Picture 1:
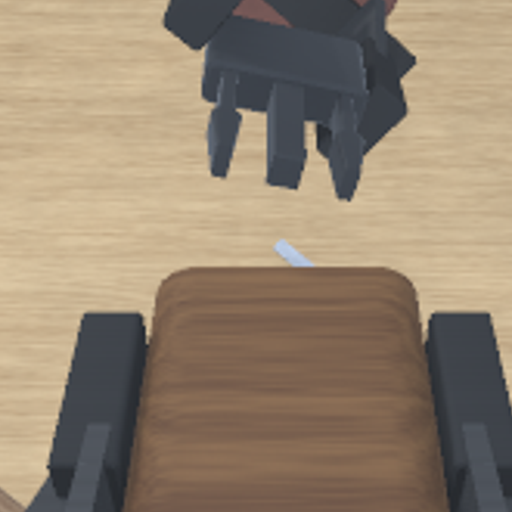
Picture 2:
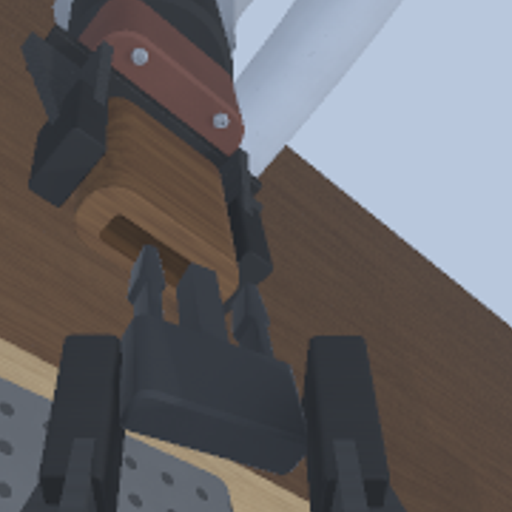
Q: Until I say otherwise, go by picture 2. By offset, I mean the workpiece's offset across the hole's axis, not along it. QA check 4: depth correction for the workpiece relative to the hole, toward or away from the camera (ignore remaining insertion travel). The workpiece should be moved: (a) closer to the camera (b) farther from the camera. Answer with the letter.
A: b
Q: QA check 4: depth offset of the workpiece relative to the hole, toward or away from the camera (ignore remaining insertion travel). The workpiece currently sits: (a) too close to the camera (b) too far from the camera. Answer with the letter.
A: a
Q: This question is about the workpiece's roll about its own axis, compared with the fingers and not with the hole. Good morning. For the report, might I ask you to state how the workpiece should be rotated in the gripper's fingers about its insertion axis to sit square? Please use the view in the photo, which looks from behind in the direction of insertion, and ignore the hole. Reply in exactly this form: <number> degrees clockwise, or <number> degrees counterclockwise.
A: 27.7 degrees counterclockwise
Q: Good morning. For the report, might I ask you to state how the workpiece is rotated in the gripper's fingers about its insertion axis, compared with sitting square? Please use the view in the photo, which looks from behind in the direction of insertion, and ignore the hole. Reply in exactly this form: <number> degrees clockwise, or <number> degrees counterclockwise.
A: 27.7 degrees clockwise
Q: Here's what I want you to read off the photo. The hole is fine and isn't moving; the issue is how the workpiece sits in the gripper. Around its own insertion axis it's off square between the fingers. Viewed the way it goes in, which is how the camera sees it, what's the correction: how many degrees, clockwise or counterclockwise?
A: 27.7 degrees counterclockwise
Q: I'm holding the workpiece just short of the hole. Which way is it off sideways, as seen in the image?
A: Right.
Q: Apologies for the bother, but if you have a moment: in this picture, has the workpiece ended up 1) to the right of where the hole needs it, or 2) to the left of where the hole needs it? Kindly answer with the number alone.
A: 1
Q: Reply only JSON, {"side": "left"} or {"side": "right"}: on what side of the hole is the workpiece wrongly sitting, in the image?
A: {"side": "right"}
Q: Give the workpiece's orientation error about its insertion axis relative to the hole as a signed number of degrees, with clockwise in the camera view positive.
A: -13.4°
